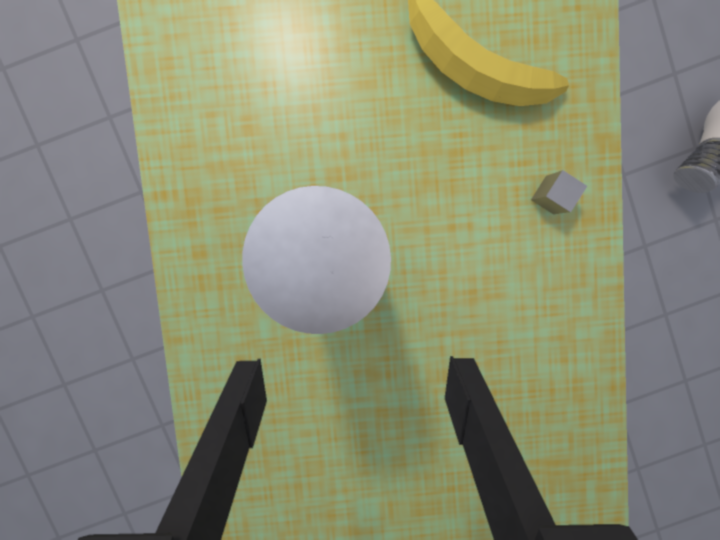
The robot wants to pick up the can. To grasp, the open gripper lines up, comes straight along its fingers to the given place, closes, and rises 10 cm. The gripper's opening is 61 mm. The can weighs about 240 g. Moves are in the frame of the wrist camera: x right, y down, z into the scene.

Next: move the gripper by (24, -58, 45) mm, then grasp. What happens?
A finger hits the can on the way in.

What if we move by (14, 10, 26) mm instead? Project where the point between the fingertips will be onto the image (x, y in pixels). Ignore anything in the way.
(389, 382)

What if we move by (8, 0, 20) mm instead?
(376, 362)

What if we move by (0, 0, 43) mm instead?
(357, 348)

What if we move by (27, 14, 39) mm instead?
(416, 382)

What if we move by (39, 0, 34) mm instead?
(447, 353)

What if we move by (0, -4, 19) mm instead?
(356, 352)

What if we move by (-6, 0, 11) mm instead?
(339, 369)

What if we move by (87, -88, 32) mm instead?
(559, 149)
